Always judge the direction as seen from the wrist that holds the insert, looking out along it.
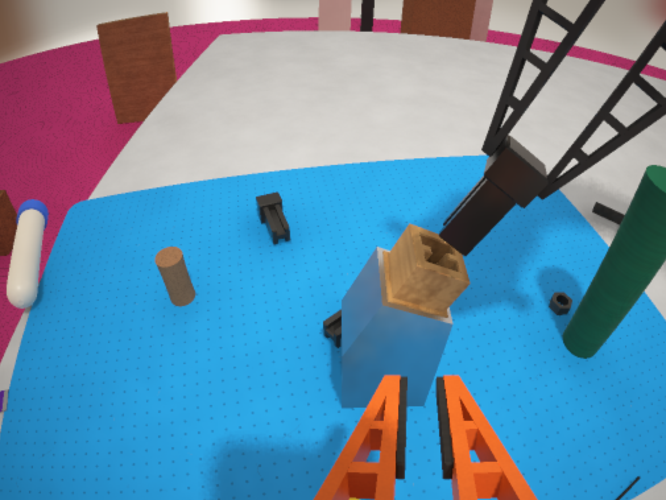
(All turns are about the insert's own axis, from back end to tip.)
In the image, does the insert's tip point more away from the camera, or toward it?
Away

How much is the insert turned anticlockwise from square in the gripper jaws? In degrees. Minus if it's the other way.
12
